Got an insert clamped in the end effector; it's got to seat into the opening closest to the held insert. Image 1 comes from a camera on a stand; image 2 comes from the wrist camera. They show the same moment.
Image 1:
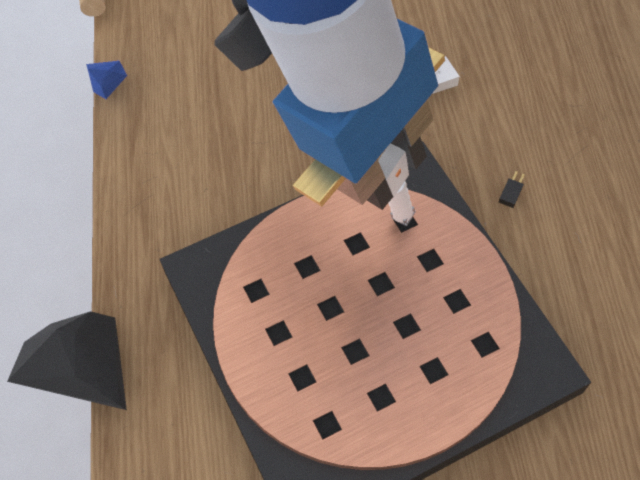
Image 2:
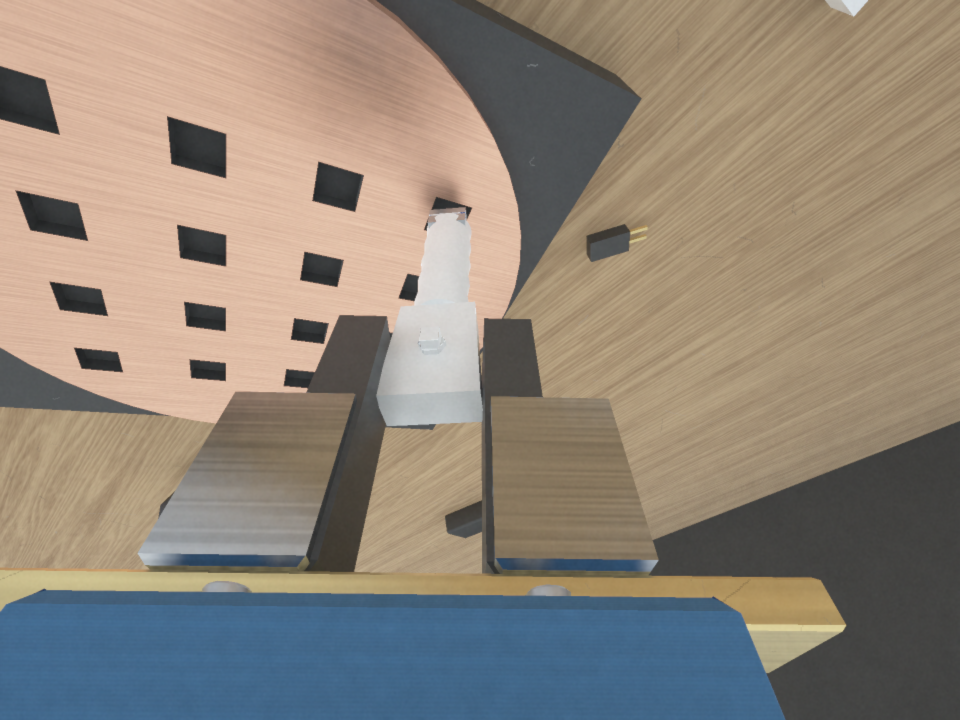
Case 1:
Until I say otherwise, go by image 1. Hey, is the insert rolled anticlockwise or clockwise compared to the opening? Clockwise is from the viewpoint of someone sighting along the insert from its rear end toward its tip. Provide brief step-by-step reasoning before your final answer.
Across its tip, its midline runs from (399,222) to (408,209)
Matched to the opening, that would run from (396,220) to (410,211)
So it's rolled about 28° anticlockwise
=> Anticlockwise
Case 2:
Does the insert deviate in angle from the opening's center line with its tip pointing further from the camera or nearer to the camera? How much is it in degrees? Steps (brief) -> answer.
Tip at (403,215)
50 mm back along its center line: (393,181)
If it were straight, that would be at (409,173)
The difference has a component of 8.5 px nearer to the camera
At about 1.42 px/mm, that's 8.5 / 1.42 = 6.0 mm
Its rear end leans asin(6.0 / 50) = 7° that way, so its tip points further from the camera
=> Further, 7°
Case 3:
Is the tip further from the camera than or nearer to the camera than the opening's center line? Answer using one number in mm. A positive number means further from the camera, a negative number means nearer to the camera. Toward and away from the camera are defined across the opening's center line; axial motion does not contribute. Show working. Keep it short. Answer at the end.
Image 1: tip at (403,215), opening at (405,221)
Image 2: tip at (450,224), opening at (447,218)
Let g be the gap along the axis, d the offset away from image 1's camera, and s the offset to the right in image 1
s ≈ -1.3 mm
In image 1 it looks 3.4 mm out along the axis: 0.5 g + 0.87 d = 3.4
In image 2 it looks 1.7 mm out along the axis: 0.55 g - 0.3 d + 0.78 s = 1.7
Solving: g = 5.4 mm, d = 0.8 mm
=> +0.8
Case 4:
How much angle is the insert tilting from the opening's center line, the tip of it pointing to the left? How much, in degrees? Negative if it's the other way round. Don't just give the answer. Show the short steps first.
Tip at (403,215)
50 mm back along its center line: (393,181)
If it were straight, that would be at (409,173)
The difference has a component of 14.2 px to the left
At about 1.69 px/mm, that's 14.2 / 1.69 = 8.4 mm
Its rear end leans asin(8.4 / 50) = 10° that way, so its tip points to the right
=> -10
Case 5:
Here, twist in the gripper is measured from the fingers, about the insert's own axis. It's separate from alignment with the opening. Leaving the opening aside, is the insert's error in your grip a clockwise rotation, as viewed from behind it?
No
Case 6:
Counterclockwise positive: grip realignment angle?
-6°
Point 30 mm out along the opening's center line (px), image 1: (408,197)
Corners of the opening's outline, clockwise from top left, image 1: (391,217), (408,209), (418,224), (401,233)
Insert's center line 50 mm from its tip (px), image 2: (439,327)
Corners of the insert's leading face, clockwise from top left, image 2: (431,209), (464,207), (468,237), (436,239)
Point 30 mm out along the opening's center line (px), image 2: (462,276)
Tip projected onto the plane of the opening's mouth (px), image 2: (447,214)
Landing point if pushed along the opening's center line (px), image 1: (403,219)
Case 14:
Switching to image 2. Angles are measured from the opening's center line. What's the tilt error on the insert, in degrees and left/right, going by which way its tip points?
10° right
